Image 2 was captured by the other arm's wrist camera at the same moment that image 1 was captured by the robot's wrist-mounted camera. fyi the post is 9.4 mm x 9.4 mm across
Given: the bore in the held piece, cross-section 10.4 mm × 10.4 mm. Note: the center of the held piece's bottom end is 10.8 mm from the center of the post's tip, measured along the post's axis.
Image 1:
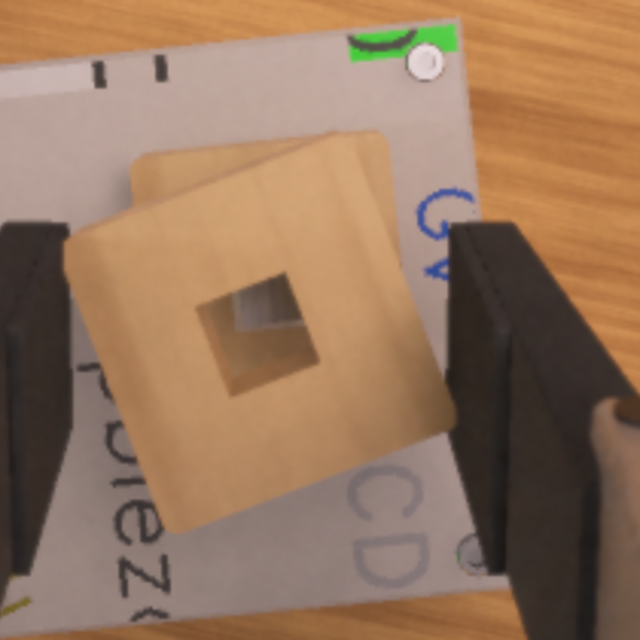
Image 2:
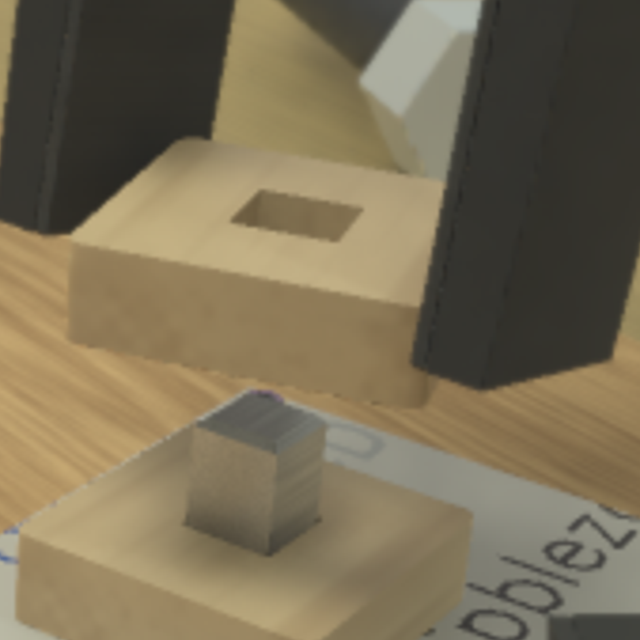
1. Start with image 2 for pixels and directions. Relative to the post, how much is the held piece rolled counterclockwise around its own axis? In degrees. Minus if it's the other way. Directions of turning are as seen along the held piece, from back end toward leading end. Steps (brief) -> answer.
Across its leading end, its midline runs from (121, 281) to (460, 346)
Matched to the post, that would run from (142, 267) to (444, 362)
So it's rolled about 15° counterclockwise
Answer: +15

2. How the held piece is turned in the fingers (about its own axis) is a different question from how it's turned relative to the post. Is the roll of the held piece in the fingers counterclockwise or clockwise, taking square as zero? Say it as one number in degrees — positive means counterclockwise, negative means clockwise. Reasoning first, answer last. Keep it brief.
Across its leading end, its midline runs from (121, 281) to (460, 346)
Square in the fingers, that would run from (153, 262) to (435, 367)
So it's rolled about 21° counterclockwise
Answer: +21

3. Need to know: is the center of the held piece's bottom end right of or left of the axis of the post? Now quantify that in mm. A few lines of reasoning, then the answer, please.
Leading end at (288, 313), post at (261, 415)
Gap along the axis ≈ 10.8 mm
Pushed straight on, it lands at (278, 416)
Its miss has a component of 16.1 px right
Scale that way ≈ 10.4 px/mm
Offset = 16.1 / 10.4 = 1.5 mm
Answer: Right, 1.5 mm

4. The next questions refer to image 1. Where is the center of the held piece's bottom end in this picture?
(259, 317)

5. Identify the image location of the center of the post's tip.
(270, 291)

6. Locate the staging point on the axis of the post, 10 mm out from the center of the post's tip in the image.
(269, 306)

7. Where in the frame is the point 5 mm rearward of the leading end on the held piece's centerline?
(258, 326)

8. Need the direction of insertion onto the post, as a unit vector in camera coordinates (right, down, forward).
[0.02, 0.01, 1.00]

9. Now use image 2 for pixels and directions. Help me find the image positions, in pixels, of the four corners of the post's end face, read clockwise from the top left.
(207, 416), (249, 392), (315, 414), (274, 440)

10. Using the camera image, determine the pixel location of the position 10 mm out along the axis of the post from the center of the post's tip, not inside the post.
(271, 319)

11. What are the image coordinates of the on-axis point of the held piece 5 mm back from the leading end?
(293, 263)

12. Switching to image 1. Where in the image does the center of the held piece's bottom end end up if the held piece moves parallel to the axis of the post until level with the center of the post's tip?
(260, 300)

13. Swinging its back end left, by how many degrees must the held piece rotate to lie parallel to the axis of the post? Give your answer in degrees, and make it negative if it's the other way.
0
